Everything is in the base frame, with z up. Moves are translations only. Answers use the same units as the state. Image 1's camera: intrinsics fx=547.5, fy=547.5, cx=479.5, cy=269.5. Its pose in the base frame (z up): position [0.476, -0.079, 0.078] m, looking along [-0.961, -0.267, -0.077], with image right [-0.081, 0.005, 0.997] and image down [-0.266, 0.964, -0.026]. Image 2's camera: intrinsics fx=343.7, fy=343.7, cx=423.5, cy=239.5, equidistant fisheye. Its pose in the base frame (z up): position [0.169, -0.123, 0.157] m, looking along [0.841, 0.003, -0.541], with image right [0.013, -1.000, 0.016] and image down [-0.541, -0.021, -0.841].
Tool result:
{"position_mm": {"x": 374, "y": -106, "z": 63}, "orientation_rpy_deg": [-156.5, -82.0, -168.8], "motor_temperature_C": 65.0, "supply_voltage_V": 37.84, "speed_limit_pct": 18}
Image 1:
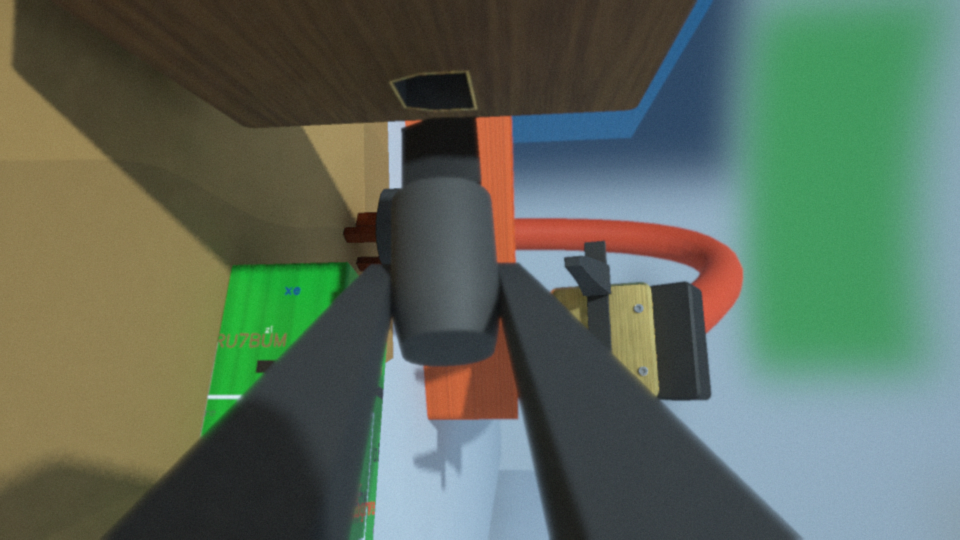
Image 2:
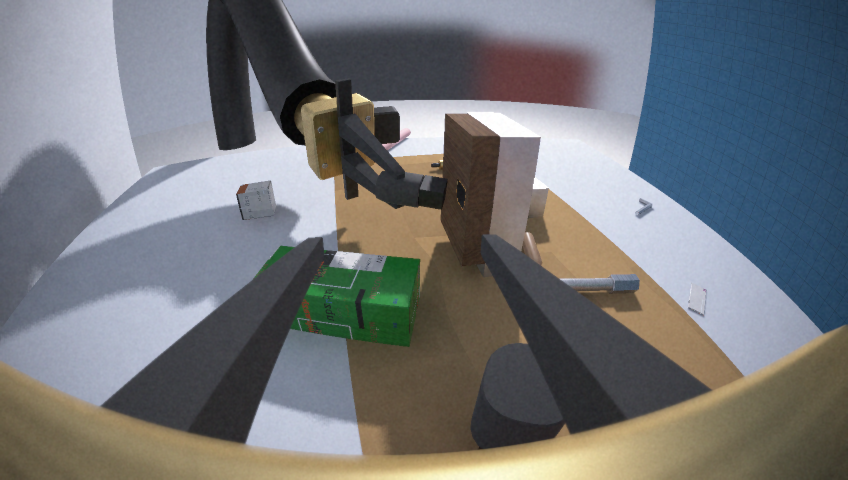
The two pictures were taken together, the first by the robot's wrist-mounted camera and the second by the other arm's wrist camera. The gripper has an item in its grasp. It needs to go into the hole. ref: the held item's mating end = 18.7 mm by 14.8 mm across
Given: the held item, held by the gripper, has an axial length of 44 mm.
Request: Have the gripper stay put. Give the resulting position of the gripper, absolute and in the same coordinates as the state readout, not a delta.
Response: {"x": 374, "y": -106, "z": 63}
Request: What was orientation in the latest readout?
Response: [-156.5, -82.0, -168.8]
